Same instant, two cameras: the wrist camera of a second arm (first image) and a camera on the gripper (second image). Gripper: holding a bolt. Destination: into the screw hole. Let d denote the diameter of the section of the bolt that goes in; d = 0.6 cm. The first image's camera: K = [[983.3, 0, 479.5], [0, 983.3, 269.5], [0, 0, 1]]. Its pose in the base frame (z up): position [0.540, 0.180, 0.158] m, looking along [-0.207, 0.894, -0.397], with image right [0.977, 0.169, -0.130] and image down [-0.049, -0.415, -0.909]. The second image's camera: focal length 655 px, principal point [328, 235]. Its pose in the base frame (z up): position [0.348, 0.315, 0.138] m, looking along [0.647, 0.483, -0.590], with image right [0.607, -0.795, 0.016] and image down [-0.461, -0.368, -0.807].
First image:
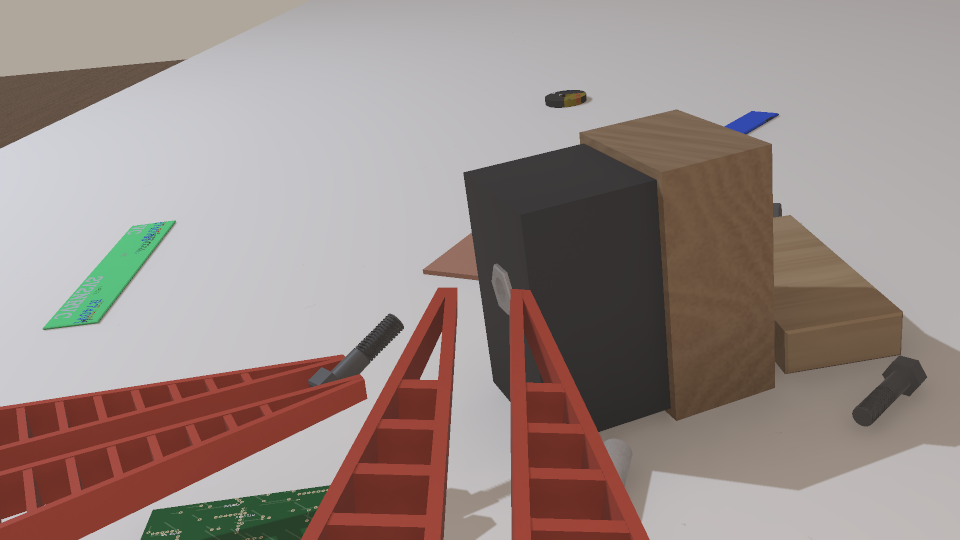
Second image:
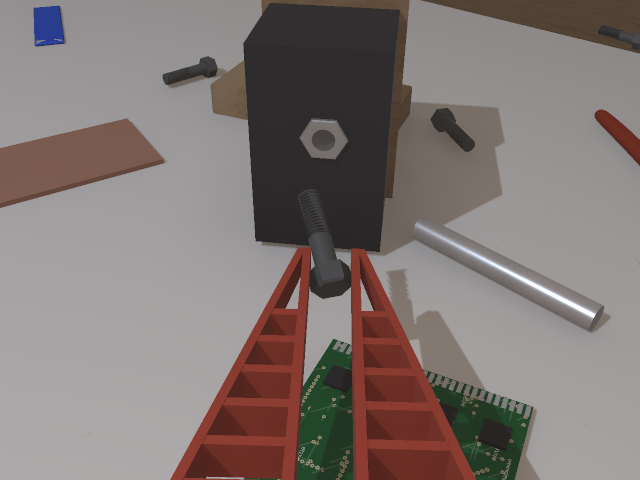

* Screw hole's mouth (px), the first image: [500, 290]
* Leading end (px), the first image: [396, 321]
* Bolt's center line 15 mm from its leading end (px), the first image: [358, 359]
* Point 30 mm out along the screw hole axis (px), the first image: [397, 318]
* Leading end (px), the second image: [308, 195]
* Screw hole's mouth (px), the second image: [323, 140]
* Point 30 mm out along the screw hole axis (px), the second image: [308, 193]
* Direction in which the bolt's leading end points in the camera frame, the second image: [-0.22, -0.83, 0.51]
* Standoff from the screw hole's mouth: 30.4 mm
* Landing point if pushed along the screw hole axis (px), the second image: [323, 142]
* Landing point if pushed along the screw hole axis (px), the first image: [500, 291]
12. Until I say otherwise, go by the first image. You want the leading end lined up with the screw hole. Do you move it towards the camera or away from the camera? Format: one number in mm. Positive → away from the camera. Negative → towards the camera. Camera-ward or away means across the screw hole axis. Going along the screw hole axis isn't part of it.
-0.3
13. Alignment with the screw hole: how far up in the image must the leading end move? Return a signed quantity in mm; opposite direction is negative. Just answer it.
0.5
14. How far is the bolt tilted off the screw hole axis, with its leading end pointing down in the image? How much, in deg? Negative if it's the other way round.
-28.2
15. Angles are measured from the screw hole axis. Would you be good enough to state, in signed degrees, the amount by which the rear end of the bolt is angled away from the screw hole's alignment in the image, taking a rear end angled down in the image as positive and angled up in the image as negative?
+28.2°
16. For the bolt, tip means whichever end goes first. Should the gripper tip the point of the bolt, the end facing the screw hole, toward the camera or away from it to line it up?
Toward the camera
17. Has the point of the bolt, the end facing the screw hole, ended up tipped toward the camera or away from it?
Away from it
